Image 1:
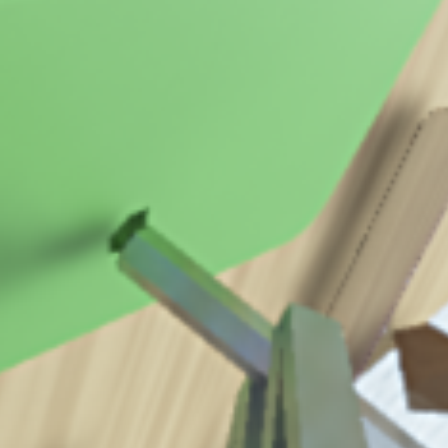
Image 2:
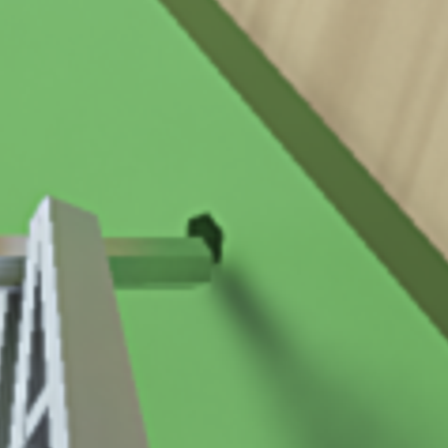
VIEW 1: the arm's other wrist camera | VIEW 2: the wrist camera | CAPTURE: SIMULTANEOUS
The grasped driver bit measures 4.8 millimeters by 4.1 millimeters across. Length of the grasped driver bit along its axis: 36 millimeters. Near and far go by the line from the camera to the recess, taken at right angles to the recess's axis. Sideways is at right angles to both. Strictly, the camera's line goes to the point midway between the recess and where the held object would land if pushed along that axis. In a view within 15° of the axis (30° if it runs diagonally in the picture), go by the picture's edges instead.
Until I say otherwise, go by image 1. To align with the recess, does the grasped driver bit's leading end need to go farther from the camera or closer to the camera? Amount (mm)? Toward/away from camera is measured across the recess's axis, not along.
2.1 mm farther
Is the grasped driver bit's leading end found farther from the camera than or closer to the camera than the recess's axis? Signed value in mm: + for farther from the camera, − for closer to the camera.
-2.1
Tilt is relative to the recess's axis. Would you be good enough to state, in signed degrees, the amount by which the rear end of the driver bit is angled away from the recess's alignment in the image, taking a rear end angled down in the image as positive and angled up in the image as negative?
-3°
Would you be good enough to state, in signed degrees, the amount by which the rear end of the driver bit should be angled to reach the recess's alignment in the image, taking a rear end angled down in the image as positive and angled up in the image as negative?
+3°
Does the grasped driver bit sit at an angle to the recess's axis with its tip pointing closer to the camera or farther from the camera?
closer
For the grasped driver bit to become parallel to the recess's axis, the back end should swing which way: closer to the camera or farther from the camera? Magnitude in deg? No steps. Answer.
4° closer
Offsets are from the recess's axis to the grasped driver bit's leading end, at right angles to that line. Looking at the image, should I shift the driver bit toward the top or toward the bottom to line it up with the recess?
Shift it toward the top of the image.
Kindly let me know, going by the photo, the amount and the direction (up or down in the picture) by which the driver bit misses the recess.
Down, 0.7 mm
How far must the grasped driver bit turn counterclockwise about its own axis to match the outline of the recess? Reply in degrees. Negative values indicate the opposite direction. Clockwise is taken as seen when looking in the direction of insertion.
-1
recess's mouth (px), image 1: (128, 231)
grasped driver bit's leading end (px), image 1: (131, 245)
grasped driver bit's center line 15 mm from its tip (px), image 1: (261, 350)
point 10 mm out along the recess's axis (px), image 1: (206, 302)
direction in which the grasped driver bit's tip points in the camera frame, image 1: [-0.78, -0.53, 0.33]
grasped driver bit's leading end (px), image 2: (199, 263)
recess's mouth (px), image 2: (203, 240)
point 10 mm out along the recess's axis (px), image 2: (127, 246)
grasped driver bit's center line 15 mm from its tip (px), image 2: (71, 263)
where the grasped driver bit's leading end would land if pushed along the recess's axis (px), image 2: (213, 262)
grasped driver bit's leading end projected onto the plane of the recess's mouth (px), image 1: (116, 231)
